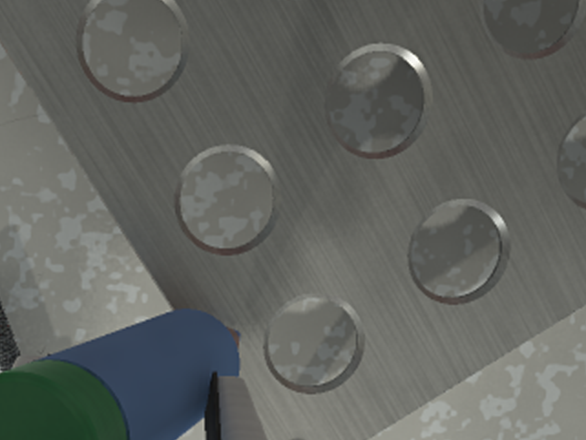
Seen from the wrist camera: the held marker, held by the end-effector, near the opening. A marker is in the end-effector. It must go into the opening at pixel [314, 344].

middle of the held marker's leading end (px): (236,335)
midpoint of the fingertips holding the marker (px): (130,380)
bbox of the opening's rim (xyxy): [269, 298, 358, 388]
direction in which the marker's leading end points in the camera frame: [0.33, -0.21, 0.92]
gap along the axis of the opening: 4 mm
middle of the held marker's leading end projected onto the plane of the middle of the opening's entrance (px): (233,331)
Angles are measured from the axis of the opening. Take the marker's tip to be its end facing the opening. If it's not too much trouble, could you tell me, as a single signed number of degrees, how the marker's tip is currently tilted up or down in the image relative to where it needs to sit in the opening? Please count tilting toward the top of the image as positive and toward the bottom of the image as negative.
-2°
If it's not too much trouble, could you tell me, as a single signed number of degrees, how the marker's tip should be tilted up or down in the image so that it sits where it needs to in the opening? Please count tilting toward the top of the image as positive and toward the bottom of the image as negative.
+2°
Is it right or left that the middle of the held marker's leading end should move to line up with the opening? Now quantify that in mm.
17 mm right
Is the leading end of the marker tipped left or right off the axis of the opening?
right
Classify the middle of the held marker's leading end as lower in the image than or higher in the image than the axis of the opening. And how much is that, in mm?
3 mm higher
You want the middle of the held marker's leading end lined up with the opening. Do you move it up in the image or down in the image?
down
